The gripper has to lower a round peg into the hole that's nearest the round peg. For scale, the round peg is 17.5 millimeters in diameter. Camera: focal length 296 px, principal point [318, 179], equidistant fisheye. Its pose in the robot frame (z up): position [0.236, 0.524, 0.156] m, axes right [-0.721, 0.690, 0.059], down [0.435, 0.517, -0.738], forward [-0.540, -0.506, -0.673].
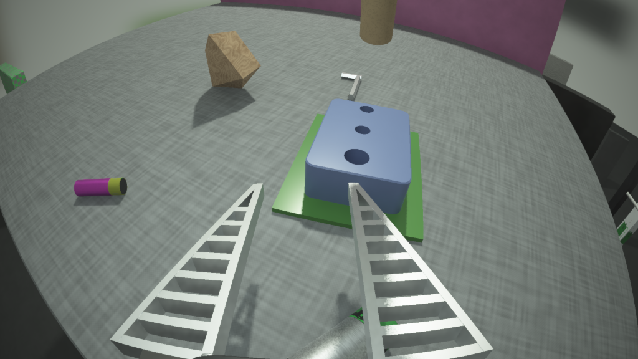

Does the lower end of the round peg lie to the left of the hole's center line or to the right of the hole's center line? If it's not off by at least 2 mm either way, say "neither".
neither
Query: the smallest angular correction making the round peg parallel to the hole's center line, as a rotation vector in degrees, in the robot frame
[10, -19, 0]
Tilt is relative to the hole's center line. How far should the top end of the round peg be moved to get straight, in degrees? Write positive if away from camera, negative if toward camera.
+22°
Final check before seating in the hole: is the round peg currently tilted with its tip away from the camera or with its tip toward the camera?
It is tilted with its tip 22° away from the camera.
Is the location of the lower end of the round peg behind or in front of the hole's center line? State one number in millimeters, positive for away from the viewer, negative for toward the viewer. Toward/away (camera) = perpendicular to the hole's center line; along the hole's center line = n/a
-0.9
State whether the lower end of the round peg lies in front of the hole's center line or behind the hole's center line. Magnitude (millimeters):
in front, 0.9 mm
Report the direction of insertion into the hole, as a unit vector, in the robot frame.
[0.00, 0.00, -1.00]
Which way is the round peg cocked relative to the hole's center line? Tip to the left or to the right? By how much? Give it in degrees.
right, 2 degrees
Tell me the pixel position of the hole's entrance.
[356, 156]
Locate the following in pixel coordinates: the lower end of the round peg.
[375, 35]
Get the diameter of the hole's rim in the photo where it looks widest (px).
26 px
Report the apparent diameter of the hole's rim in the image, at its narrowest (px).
16 px
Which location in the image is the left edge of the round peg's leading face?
[359, 33]
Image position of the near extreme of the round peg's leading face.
[374, 44]
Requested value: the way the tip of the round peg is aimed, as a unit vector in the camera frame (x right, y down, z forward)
[0.06, 0.45, 0.89]
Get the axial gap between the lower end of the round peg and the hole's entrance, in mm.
83.9 mm
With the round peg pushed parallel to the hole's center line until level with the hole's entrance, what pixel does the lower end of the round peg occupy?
[356, 157]
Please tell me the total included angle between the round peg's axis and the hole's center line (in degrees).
22 degrees
